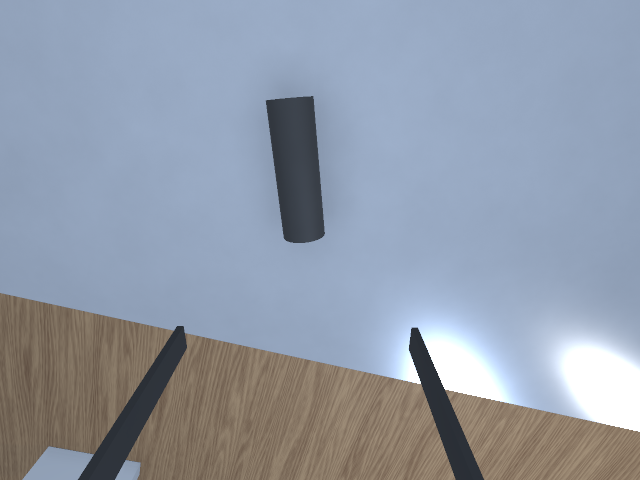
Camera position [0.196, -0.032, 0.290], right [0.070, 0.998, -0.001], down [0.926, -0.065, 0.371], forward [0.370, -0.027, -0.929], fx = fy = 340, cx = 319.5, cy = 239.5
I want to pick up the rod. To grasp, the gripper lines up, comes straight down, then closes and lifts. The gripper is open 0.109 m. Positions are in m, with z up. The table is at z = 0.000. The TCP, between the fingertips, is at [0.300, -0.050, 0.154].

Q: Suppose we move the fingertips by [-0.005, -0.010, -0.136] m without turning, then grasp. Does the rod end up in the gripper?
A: Yes

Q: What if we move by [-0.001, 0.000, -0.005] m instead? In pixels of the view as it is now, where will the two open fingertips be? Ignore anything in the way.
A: [189, 328] and [407, 330]

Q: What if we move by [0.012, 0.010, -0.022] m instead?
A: [222, 327] and [416, 329]
